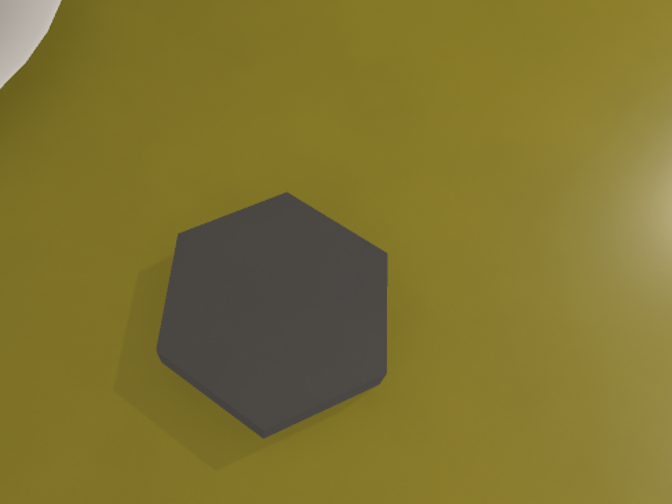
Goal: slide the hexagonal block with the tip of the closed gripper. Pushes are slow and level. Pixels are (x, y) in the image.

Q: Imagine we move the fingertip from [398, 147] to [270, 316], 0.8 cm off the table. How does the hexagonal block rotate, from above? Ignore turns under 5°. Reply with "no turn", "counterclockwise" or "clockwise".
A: no turn

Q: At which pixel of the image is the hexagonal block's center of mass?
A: [276, 307]
